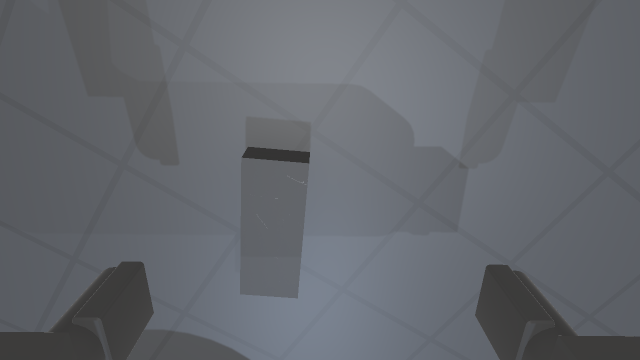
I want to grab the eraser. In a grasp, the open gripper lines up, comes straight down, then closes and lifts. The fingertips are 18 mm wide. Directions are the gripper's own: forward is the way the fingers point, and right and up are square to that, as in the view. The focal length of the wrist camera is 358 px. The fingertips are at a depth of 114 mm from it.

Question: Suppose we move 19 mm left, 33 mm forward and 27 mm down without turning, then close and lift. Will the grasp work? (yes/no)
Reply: yes
